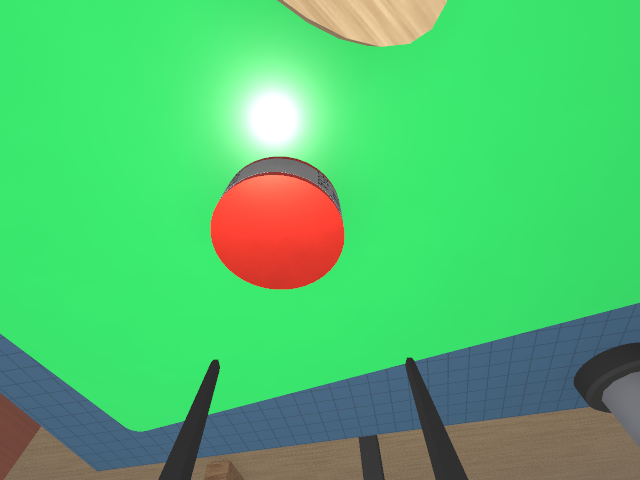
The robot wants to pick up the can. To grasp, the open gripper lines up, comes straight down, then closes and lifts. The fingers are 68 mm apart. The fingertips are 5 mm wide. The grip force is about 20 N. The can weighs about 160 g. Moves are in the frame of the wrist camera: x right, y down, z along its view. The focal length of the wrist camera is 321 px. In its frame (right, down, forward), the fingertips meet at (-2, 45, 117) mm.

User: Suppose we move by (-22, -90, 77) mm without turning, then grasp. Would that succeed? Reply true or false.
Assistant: false

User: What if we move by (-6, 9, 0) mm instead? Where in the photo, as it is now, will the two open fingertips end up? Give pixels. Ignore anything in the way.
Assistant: (203, 387) and (390, 384)

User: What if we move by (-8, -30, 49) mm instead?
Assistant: (233, 268) and (365, 268)
